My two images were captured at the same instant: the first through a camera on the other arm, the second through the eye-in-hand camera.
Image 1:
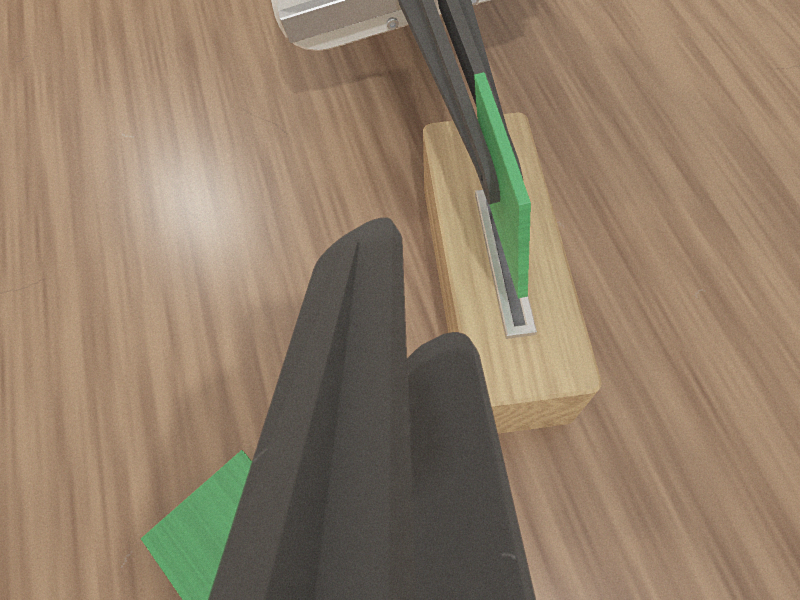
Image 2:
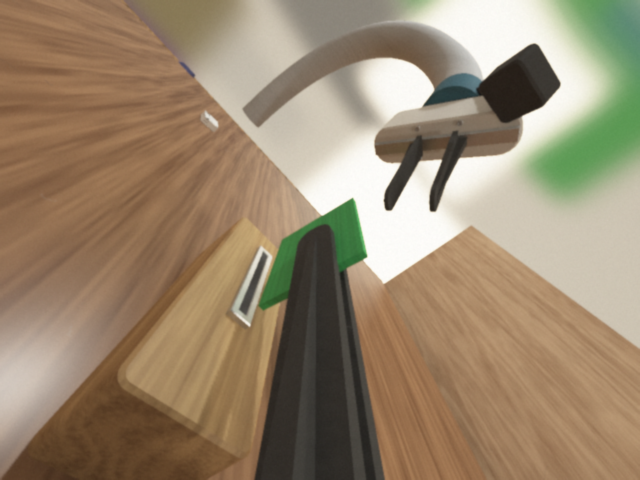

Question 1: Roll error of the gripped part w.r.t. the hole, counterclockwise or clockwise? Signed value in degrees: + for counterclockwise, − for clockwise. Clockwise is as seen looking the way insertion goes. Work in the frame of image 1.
2
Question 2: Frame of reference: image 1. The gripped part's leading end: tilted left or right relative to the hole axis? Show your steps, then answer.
Leading end at [503, 233]
30 mm back along its center line: [501, 170]
If it were straight, that would be at [513, 178]
The difference has a component of 13.9 px left
At about 3.5 px/mm, that's 13.9 / 3.5 = 4.0 mm
Its rear end leans asin(4.0 / 30) = 8° that way, so its leading end points right
Answer: right
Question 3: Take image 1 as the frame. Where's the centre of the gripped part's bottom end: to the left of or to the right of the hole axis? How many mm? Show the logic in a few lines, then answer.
Leading end at [503, 233], hole at [504, 256]
Gap along the axis ≈ 10.7 mm
Pushed straight in, it lands at [499, 250]
Its miss has a component of 5.8 px left
Scale that way ≈ 2.92 px/mm
Offset = 5.8 / 2.92 = 2.0 mm
Answer: left, 2.0 mm
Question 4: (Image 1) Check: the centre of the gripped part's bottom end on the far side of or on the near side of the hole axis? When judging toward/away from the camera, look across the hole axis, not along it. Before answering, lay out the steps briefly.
Image 1: leading end at [503, 233], hole at [504, 256]
Image 2: leading end at [274, 268], hole at [256, 277]
Let g be the gap along the axis, d the offset away from image 1's camera, and s the offset to the right in image 1
s ≈ -2.0 mm
In image 1 it looks 7.2 mm out along the axis: 0.51 g + 0.86 d + 0.01 s = 7.2
In image 2 it looks 8.3 mm out along the axis: 0.87 g - 0.48 d + 0.04 s = 8.3
Solving: g = 10.7 mm, d = 2.0 mm
Answer: far side
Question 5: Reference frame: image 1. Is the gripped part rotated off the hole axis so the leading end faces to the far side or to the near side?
near side
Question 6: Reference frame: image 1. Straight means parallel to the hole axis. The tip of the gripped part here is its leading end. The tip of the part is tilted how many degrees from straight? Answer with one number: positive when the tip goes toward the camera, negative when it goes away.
+4°
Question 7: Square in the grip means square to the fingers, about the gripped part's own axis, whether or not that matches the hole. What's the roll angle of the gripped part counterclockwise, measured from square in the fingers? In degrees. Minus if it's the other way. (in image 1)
-2
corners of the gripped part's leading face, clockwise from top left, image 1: [481, 179], [489, 177], [527, 296], [518, 299]
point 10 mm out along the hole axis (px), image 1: [507, 241]
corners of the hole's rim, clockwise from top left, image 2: [263, 250], [268, 255], [246, 315], [239, 309]
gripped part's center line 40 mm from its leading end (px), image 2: [349, 226]
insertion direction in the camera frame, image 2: [-0.77, 0.59, 0.23]
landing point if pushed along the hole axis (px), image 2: [257, 281]
